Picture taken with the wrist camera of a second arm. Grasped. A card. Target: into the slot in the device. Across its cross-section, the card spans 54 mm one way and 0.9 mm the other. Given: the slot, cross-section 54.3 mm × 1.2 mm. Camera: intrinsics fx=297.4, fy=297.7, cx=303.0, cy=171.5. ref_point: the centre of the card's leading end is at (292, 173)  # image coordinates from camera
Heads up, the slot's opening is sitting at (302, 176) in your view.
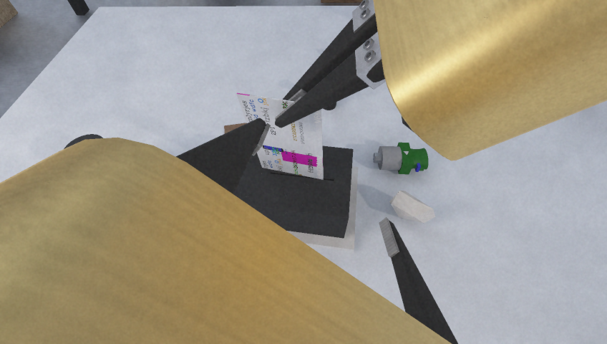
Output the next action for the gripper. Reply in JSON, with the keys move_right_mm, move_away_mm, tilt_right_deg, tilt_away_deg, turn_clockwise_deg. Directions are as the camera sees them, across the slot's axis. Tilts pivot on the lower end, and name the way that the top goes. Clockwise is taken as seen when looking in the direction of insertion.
{"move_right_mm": 8.3, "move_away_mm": -1.9, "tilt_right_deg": 4, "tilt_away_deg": 5, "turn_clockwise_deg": -7}

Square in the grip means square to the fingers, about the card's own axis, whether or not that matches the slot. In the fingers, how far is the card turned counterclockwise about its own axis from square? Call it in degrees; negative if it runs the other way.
-13

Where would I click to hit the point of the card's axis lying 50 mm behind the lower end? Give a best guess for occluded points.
(285, 136)

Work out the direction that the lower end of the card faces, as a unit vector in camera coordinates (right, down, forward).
[0.07, 0.52, 0.85]

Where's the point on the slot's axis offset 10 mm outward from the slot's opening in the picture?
(301, 169)

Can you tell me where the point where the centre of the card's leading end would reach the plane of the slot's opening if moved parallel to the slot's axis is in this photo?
(292, 174)

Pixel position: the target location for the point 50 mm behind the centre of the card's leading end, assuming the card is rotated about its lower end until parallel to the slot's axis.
(289, 131)
